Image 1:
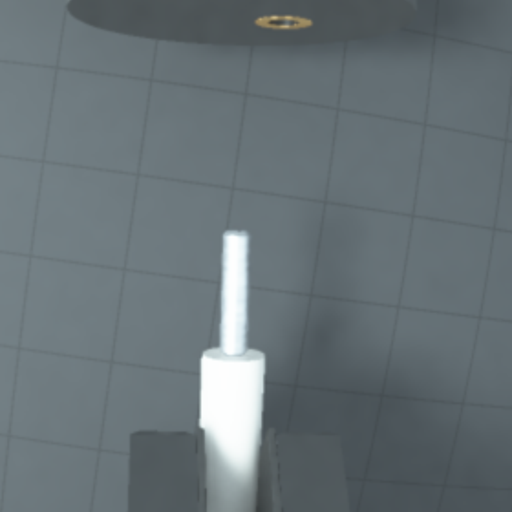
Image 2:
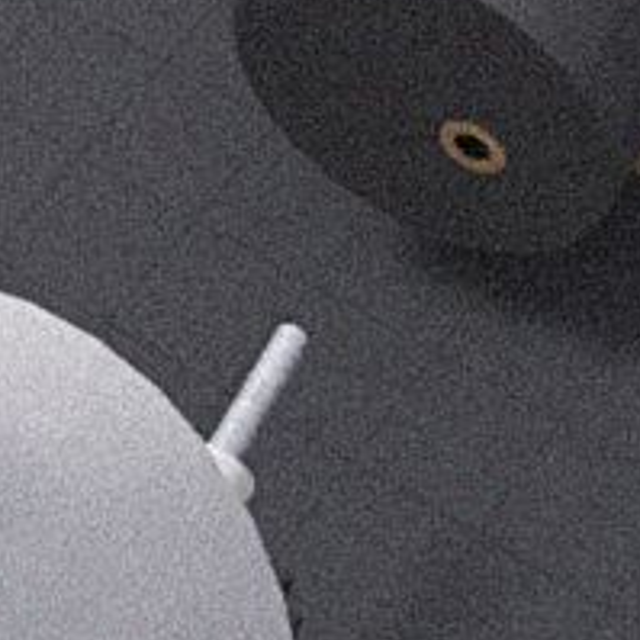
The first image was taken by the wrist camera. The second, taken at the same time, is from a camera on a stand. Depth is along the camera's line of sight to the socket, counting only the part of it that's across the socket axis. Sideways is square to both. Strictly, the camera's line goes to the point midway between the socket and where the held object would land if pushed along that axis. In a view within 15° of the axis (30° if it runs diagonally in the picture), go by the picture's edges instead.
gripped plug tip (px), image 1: (237, 230)
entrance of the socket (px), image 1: (283, 22)
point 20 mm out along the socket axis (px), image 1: (281, 161)
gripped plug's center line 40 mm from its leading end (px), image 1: (227, 493)
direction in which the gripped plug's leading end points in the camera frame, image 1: [0.01, -1.00, -0.10]
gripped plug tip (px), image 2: (297, 332)
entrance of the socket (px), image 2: (472, 147)
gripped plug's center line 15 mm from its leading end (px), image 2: (230, 445)
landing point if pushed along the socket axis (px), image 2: (424, 130)
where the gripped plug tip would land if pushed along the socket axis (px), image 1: (241, 21)
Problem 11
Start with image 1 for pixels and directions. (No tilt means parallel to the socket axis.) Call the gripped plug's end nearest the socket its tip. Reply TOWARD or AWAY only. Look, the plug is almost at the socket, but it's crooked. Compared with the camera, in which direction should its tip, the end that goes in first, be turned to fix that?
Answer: AWAY
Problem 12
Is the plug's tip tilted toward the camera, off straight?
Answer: Yes.
